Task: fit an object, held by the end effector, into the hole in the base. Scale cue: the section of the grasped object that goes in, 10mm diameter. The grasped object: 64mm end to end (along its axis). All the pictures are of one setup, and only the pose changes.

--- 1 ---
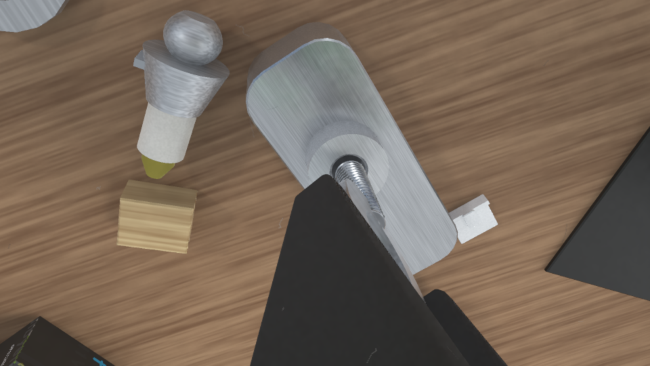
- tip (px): (349, 173)
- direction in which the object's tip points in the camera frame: [-0.12, -0.48, 0.87]

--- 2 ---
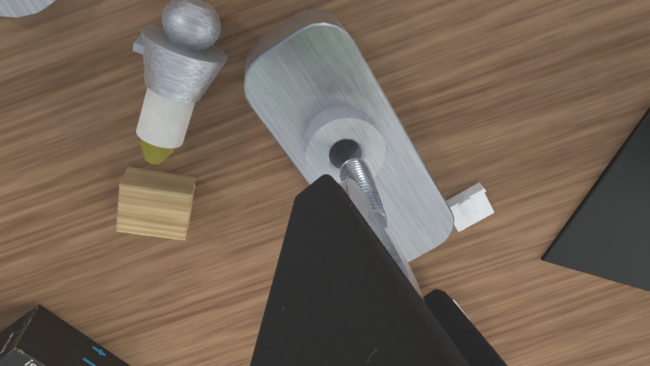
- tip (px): (354, 171)
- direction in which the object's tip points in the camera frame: [-0.09, -0.50, 0.86]

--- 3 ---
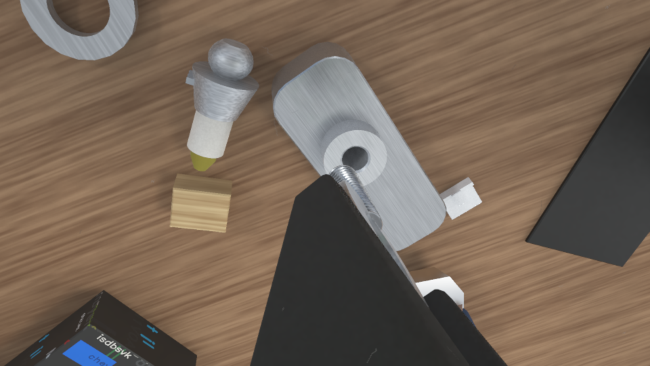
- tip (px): (341, 178)
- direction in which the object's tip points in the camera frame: [-0.18, -0.45, 0.87]

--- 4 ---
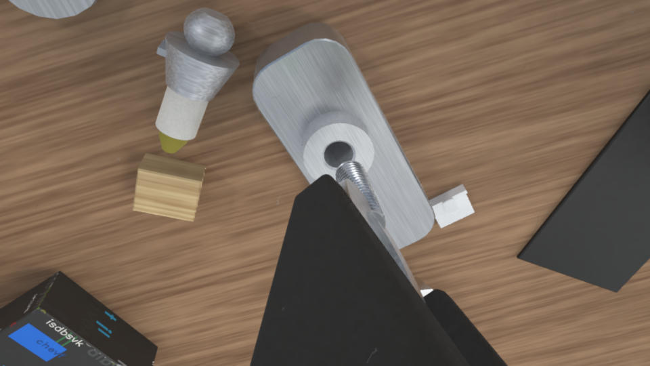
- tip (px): (349, 173)
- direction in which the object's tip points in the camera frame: [-0.12, -0.48, 0.87]

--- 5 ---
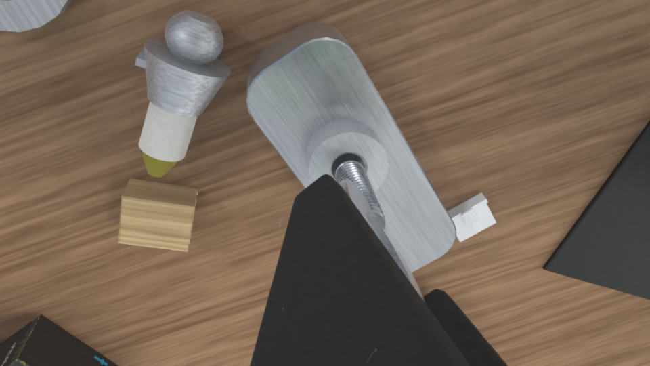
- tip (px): (349, 173)
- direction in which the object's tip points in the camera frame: [-0.12, -0.48, 0.87]

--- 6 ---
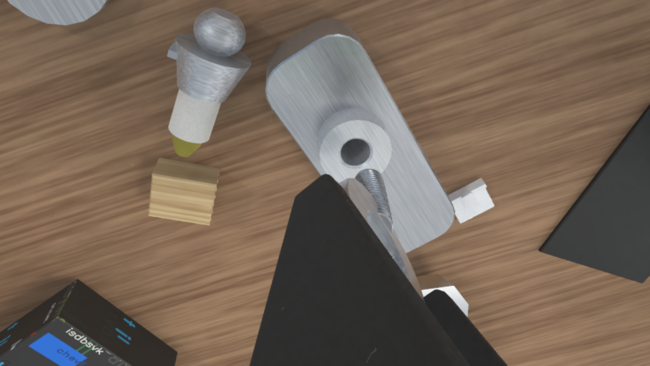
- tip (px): (368, 181)
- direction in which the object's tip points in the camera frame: [0.02, -0.43, 0.90]

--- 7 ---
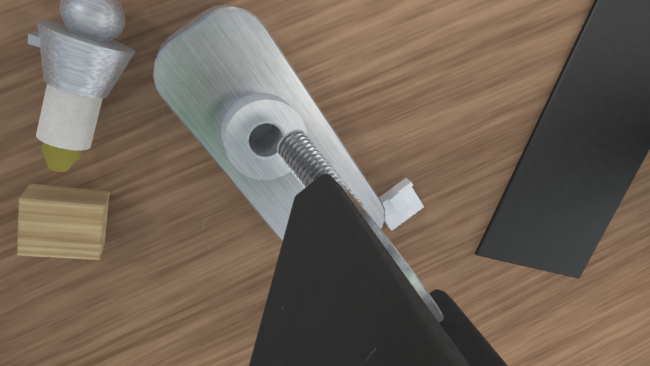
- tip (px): (290, 142)
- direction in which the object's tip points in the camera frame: [-0.53, -0.68, 0.50]

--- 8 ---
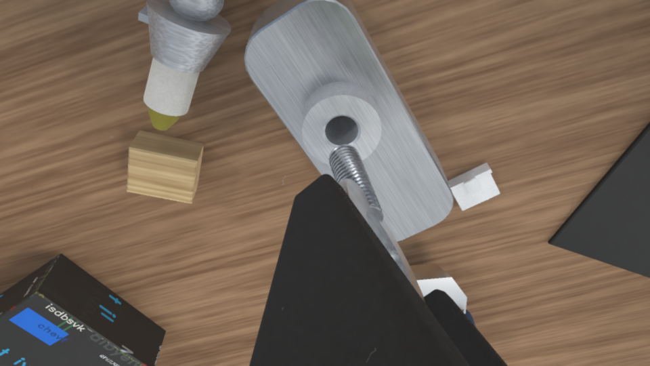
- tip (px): (343, 156)
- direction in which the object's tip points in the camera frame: [-0.17, -0.60, 0.78]
